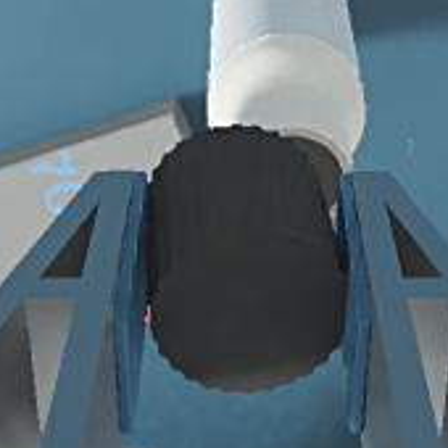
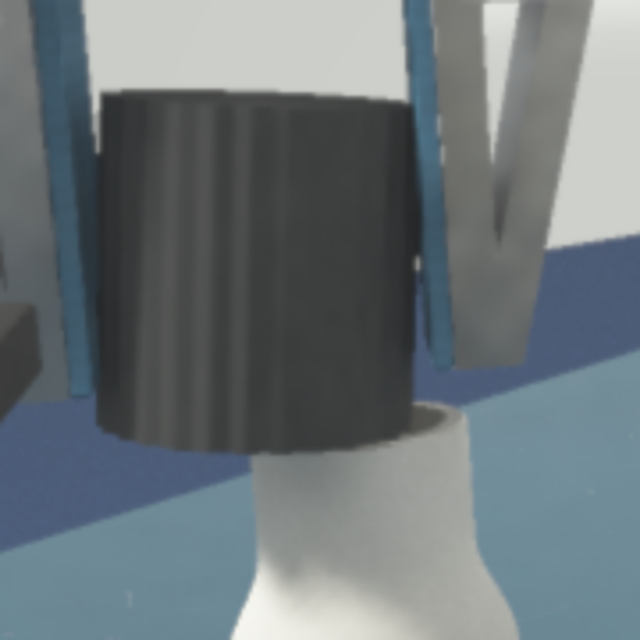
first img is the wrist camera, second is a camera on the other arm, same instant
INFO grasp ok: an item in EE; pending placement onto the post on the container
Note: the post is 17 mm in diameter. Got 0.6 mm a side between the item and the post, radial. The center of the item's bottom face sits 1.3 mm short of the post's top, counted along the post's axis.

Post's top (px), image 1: (291, 181)
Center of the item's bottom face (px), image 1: (233, 201)
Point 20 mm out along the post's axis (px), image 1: (296, 268)
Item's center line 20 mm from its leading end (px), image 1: (248, 291)
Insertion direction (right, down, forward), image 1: [-0.03, -0.52, 0.85]
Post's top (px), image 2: (358, 422)
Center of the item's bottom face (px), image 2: (256, 420)
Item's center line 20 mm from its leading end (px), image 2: (262, 160)
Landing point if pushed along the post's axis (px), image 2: (258, 437)
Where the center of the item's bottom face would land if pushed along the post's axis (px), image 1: (233, 196)
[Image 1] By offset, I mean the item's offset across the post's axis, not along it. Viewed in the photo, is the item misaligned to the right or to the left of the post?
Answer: Left
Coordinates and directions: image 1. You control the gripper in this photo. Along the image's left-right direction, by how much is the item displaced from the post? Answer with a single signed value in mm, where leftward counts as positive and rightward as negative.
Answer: +7.8 mm
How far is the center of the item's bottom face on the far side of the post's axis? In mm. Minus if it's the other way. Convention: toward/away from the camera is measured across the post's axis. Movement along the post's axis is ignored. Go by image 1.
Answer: 2.2
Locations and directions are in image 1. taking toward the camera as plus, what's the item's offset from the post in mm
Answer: -2.2 mm
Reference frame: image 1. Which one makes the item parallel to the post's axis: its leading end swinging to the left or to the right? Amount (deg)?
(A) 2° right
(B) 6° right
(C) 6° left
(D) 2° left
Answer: B
